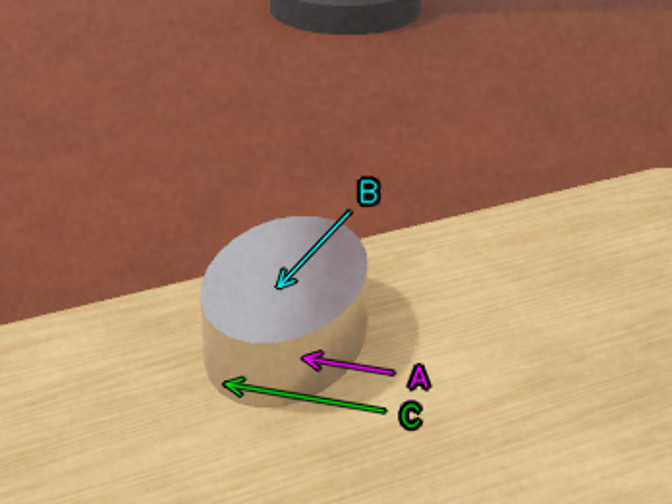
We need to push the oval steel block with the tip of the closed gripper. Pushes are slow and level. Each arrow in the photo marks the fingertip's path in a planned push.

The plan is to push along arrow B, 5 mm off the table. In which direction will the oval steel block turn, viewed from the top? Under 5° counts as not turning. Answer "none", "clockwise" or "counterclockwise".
counterclockwise
